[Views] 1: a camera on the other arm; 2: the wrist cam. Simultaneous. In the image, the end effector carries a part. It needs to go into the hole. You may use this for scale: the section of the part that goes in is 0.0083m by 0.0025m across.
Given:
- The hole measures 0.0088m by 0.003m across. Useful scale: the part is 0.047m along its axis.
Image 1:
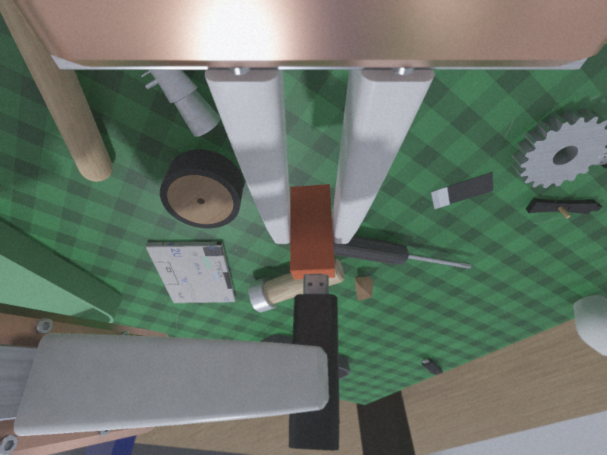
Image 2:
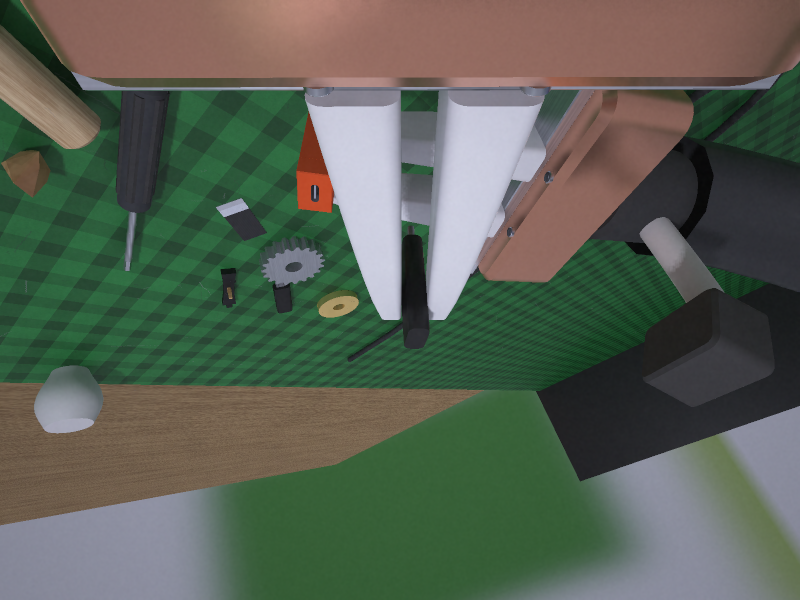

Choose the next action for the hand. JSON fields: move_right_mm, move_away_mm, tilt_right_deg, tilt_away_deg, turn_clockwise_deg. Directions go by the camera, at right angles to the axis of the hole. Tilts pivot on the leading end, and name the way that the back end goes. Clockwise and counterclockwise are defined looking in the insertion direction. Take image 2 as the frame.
{"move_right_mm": -36.8, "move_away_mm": -4.6, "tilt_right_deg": -2, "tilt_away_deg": 2, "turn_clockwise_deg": 1}
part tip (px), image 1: (316, 275)
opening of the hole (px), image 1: (313, 274)
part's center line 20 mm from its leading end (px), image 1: (315, 339)
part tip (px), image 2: (409, 232)
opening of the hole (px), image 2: (314, 193)
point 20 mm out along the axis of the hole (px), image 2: (308, 233)
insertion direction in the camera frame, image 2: [0.00, -0.84, 0.55]
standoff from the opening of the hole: 11.2 mm
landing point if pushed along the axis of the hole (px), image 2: (409, 211)
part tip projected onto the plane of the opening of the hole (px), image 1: (315, 243)
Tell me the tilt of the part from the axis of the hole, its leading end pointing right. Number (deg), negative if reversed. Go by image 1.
2.5
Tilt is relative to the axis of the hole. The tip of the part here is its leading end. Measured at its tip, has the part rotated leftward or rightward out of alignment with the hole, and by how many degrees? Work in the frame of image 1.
Rightward, 2.5°
